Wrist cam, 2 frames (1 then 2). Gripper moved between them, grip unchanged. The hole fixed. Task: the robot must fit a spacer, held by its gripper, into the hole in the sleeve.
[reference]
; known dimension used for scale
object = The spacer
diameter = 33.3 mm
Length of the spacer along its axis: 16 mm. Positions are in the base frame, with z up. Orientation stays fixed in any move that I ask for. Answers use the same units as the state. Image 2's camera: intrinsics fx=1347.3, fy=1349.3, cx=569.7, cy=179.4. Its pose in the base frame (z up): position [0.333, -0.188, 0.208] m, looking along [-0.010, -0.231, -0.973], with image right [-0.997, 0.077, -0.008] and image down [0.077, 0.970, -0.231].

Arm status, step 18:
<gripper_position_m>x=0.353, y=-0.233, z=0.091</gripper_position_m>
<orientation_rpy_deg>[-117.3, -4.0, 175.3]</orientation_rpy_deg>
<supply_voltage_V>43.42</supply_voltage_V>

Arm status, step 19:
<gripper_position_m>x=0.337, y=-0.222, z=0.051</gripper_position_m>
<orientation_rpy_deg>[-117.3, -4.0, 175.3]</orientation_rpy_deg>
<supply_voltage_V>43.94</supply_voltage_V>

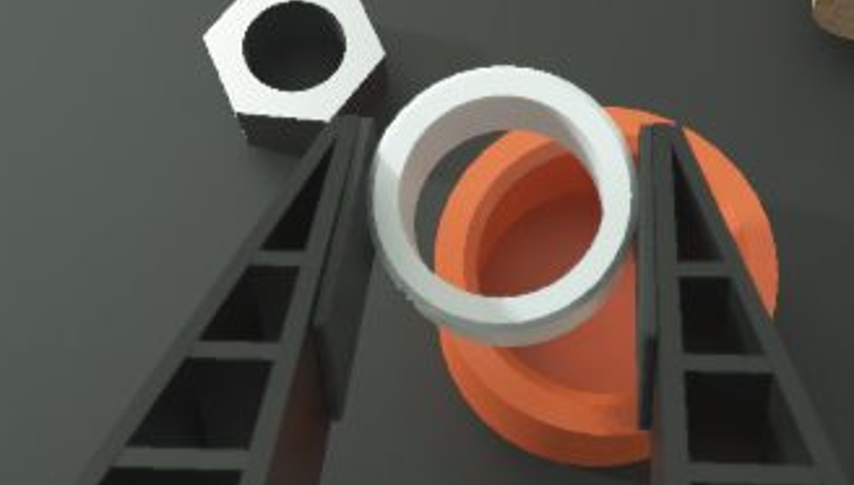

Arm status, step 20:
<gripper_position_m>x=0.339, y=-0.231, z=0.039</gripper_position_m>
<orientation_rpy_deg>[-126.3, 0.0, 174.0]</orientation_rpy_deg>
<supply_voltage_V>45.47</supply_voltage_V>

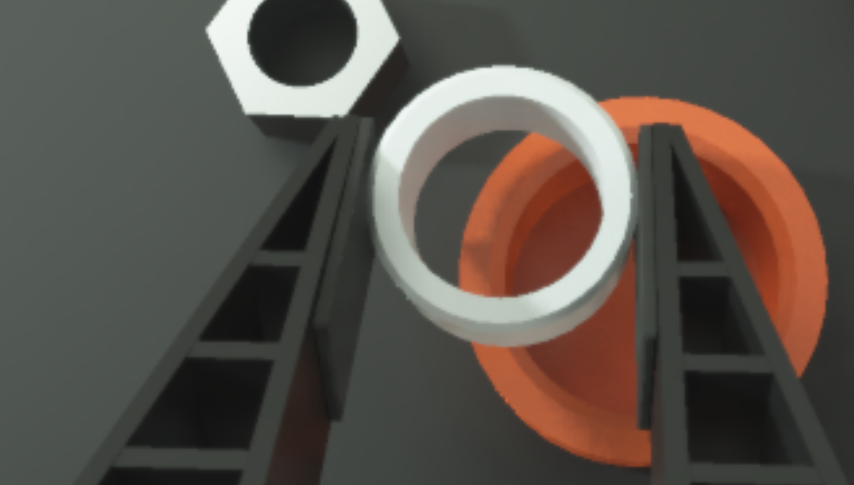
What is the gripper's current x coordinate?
0.339 m
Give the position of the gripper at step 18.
x=0.353, y=-0.233, z=0.091
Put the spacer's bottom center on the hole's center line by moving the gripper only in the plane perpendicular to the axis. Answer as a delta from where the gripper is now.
x=-0.018, y=0.007, z=0.000
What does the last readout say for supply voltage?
45.47 V
